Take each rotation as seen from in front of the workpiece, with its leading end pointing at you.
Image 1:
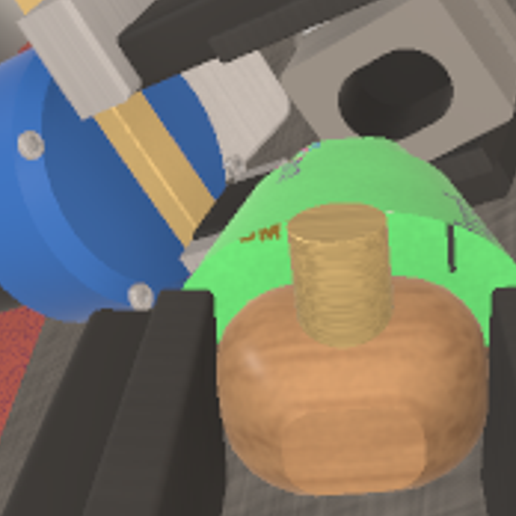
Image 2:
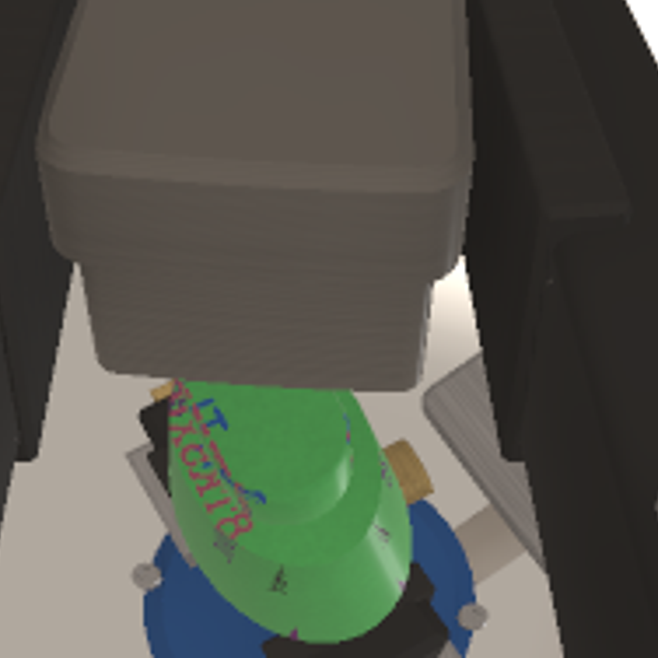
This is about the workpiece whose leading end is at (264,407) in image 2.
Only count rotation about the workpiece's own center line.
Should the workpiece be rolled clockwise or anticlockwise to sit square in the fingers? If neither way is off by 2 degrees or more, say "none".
anticlockwise
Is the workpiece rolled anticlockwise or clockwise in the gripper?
clockwise
